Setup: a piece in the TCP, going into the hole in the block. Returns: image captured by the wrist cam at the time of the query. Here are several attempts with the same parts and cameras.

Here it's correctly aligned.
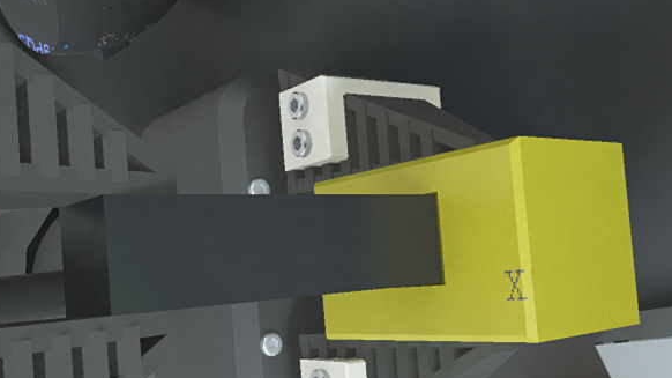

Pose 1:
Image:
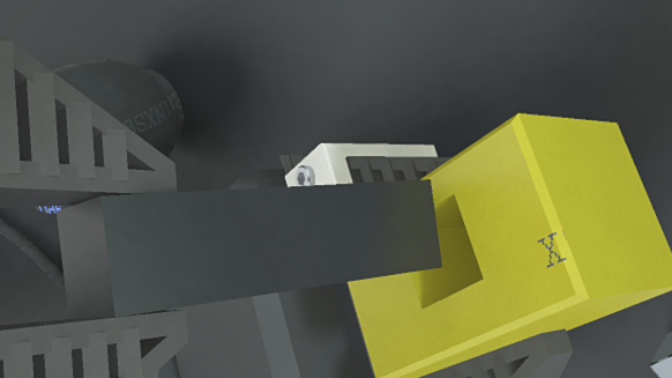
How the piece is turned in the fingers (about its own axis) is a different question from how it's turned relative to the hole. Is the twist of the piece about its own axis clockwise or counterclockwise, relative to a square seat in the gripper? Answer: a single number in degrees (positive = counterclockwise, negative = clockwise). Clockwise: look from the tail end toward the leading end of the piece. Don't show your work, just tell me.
+0.9
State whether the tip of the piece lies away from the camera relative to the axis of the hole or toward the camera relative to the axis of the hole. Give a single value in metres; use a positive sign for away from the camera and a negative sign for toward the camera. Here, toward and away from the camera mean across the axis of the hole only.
+0.0024
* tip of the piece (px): [405, 228]

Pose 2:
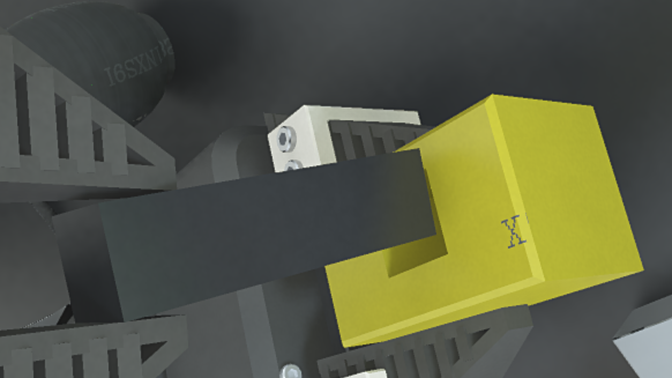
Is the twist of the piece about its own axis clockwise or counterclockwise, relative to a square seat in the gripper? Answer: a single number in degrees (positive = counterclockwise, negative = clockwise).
+0.1
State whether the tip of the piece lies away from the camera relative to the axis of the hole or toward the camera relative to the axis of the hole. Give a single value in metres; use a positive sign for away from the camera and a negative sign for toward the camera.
-0.0015
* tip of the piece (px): [396, 197]

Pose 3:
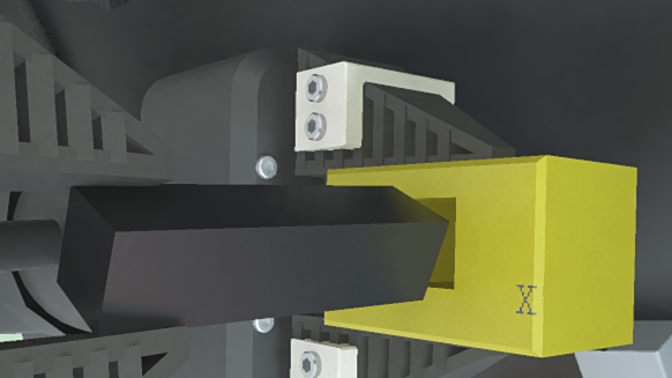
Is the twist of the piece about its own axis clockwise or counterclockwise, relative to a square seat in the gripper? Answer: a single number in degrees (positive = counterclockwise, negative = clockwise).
-31.1
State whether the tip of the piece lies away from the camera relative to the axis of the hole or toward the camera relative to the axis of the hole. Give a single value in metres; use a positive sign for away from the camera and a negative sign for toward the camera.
0.0000
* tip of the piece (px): [407, 241]

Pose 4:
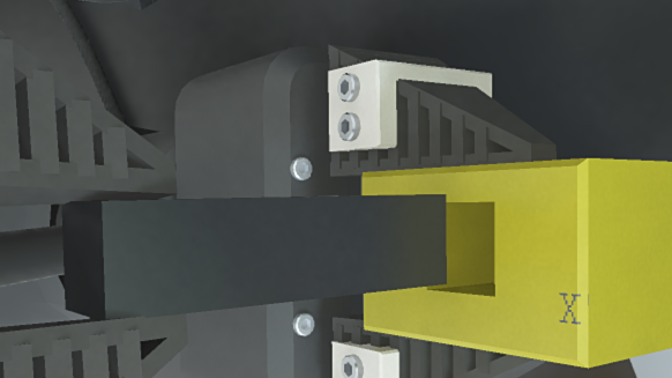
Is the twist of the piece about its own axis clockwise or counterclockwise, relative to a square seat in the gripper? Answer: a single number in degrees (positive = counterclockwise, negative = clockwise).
-6.9
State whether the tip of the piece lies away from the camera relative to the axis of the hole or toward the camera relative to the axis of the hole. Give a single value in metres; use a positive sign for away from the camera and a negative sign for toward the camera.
+0.0044
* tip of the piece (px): [415, 237]

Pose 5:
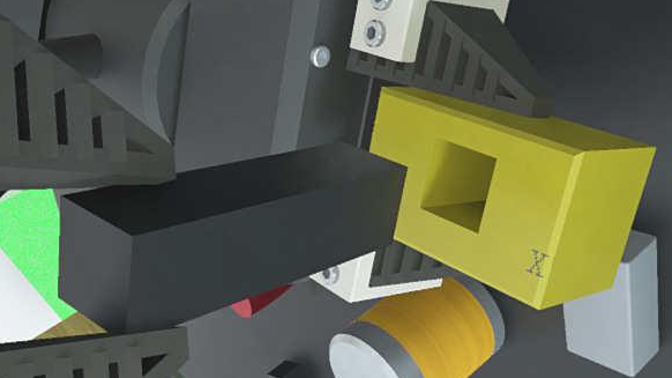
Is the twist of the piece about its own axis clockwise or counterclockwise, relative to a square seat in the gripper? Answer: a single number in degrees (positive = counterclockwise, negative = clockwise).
-26.9
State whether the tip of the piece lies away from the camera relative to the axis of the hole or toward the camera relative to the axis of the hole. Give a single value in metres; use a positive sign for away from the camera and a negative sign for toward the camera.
0.0000
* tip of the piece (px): [366, 192]

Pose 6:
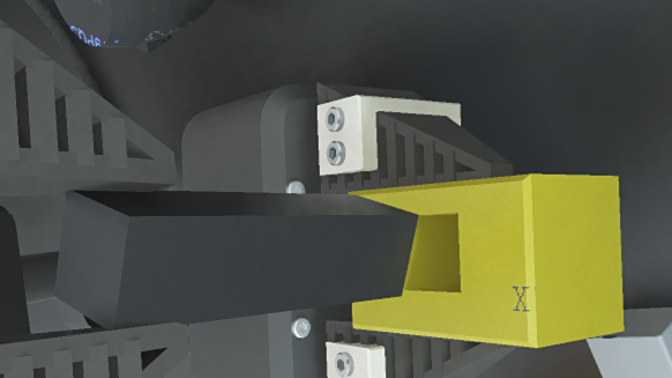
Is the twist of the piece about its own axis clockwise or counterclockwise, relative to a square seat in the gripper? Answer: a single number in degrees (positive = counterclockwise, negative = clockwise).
-20.7
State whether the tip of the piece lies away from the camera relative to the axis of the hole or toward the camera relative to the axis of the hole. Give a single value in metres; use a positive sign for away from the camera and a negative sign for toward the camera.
-0.0068
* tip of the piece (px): [378, 244]
